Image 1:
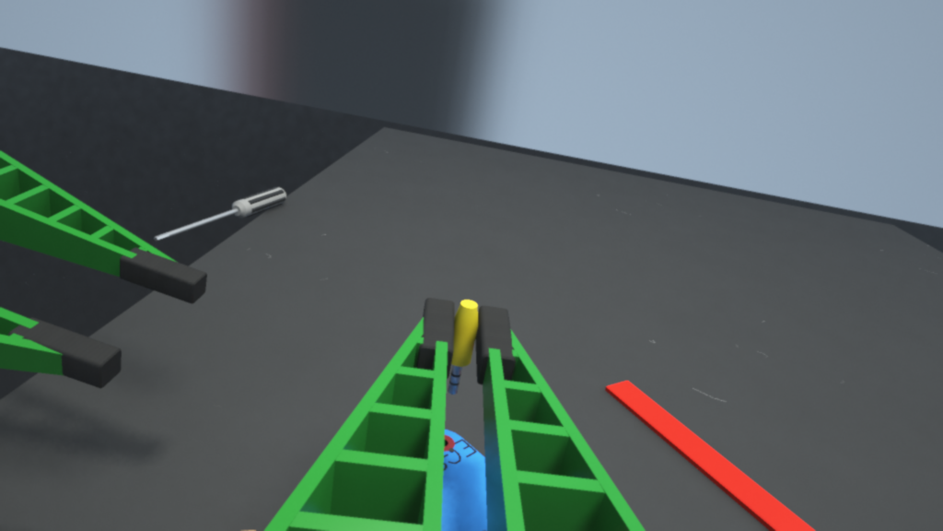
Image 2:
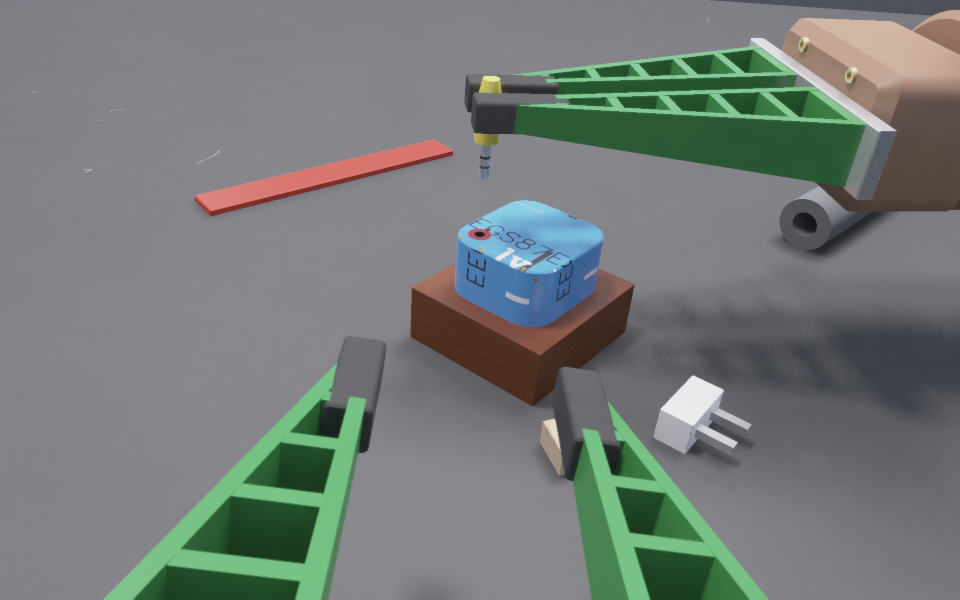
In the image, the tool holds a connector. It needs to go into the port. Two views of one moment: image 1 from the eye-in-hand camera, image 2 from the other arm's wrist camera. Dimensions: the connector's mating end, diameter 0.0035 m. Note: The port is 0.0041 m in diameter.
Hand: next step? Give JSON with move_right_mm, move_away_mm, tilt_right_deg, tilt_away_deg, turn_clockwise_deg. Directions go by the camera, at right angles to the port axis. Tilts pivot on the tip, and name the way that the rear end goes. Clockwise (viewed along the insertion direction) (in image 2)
{"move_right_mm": 0.2, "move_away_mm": 0.0, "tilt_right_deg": 0, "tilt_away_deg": 0, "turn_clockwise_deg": 0}
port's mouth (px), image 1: (442, 442)
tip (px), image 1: (452, 392)
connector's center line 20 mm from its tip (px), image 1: (461, 344)
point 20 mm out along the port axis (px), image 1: (451, 399)
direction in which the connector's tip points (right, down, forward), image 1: [-0.17, 0.90, 0.40]
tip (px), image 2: (483, 177)
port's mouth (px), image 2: (479, 234)
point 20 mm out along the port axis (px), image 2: (483, 185)
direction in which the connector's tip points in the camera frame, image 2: [-0.07, 0.83, 0.55]
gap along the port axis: 22.8 mm
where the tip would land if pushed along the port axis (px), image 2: (479, 234)
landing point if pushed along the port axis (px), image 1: (442, 442)
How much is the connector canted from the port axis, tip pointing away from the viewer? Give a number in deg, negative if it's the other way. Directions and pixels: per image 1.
0
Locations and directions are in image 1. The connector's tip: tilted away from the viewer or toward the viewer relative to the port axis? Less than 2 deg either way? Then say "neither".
neither
